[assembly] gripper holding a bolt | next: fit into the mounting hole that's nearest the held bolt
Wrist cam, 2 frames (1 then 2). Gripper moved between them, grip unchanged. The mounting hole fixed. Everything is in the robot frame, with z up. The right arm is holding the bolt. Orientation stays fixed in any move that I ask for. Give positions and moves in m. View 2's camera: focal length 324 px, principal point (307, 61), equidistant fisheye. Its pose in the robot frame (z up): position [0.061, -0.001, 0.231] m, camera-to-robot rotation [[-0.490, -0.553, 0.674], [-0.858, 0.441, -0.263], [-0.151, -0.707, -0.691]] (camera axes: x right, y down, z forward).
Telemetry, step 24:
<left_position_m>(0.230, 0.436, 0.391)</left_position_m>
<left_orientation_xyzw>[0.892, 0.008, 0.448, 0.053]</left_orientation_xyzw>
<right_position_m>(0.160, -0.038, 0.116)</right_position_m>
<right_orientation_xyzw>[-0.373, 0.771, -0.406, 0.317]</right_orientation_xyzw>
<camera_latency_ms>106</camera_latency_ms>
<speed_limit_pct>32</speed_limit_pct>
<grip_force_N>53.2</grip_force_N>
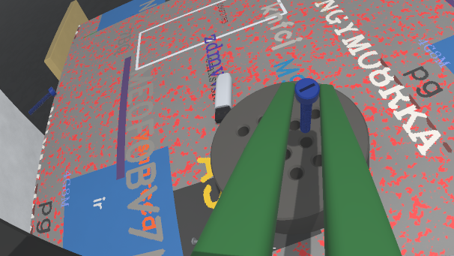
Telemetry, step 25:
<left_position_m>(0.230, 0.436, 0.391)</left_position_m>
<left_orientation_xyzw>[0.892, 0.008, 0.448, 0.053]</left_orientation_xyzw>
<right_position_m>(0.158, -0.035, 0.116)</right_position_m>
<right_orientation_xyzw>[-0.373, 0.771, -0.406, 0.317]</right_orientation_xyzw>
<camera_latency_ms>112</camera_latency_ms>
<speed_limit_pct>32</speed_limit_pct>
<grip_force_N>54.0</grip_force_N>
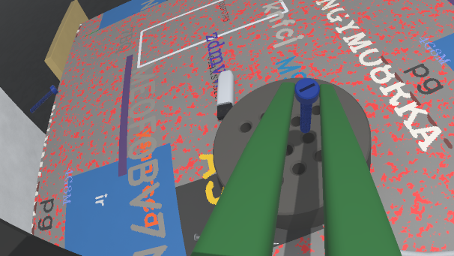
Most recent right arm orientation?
[-0.373, 0.771, -0.406, 0.317]
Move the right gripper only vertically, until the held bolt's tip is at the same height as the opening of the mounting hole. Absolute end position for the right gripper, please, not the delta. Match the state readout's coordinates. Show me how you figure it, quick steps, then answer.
Now at (0.158, -0.035, 0.116)
Move by (0.000, 0.000, -0.011)
x: 0.158 + 0.000 = 0.158
y: -0.035 + 0.000 = -0.035
z: 0.116 - 0.011 = 0.105
Answer: (0.158, -0.035, 0.105)
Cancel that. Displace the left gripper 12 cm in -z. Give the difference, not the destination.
(0.000, 0.000, -0.120)
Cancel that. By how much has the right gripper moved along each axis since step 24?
(-0.002, 0.003, 0.000)
